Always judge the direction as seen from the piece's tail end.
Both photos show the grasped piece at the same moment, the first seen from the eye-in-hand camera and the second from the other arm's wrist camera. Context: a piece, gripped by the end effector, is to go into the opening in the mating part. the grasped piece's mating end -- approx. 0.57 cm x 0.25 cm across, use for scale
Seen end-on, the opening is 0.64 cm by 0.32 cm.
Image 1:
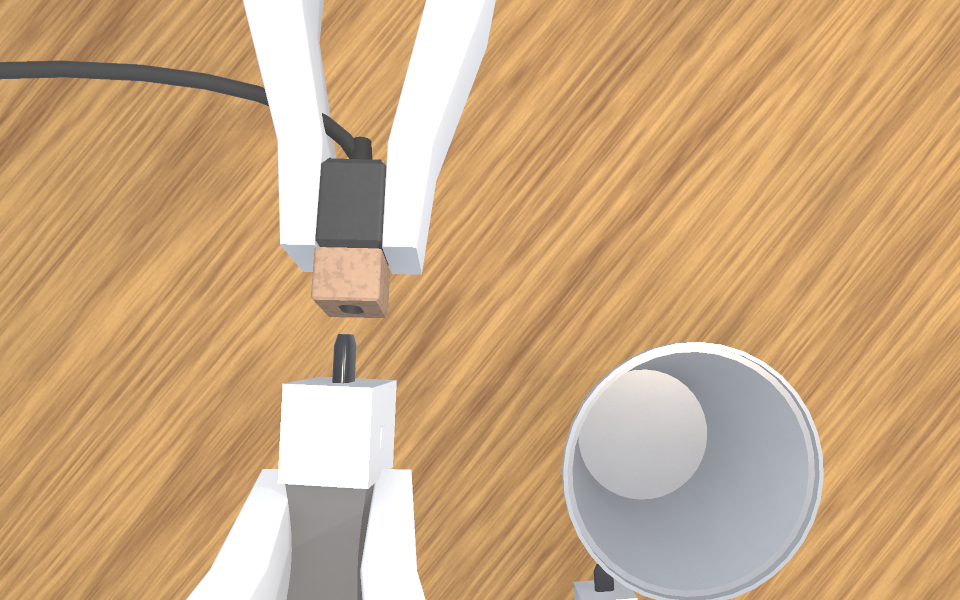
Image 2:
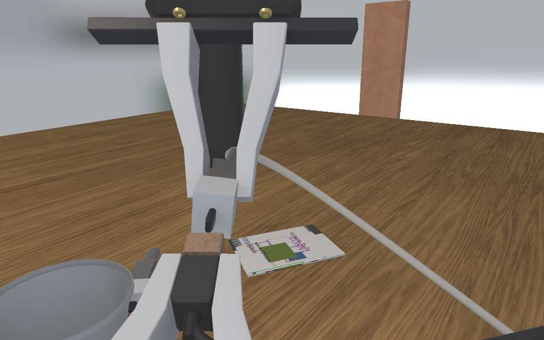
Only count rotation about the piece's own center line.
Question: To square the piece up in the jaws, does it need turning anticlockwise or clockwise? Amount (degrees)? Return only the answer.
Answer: clockwise, 7°
